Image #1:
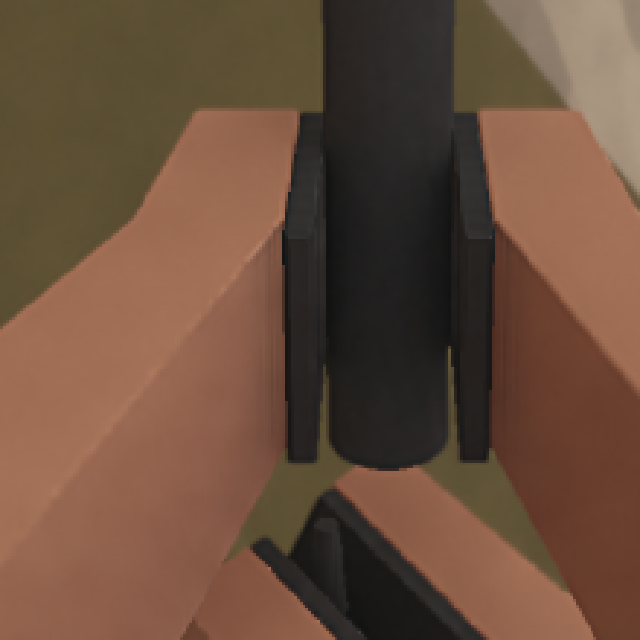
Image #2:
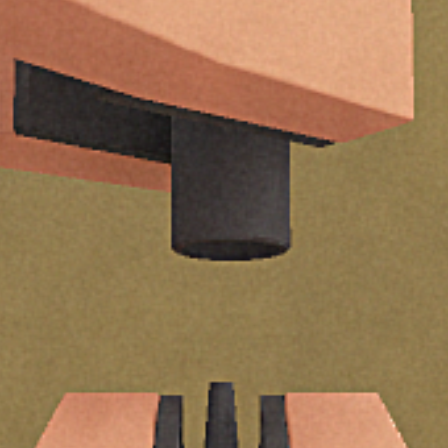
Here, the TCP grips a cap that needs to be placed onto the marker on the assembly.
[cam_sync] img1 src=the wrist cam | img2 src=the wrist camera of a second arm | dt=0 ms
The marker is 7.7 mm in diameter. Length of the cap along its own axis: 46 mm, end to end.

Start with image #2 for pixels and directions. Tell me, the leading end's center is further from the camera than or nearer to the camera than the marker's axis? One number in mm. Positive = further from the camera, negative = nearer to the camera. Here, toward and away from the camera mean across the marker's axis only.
-7

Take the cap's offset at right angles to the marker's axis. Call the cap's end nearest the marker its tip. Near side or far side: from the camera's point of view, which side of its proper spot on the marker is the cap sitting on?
Near side

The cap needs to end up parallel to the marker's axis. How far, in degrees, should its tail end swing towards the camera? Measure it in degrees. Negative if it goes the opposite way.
0

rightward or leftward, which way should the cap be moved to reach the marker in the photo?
leftward
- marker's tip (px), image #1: (326, 524)
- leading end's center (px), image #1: (388, 437)
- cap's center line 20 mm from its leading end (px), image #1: (388, 238)
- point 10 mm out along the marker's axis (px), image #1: (325, 433)
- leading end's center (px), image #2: (230, 250)
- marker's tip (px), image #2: (221, 382)
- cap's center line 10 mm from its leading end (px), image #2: (230, 145)
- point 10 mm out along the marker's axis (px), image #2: (221, 280)
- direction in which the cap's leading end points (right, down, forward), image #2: [0.00, 0.99, -0.15]
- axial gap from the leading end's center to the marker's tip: 12 mm
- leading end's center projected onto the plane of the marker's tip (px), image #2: (230, 375)
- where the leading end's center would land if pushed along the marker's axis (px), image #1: (388, 546)

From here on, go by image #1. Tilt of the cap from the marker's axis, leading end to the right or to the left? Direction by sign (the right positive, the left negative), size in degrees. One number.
0
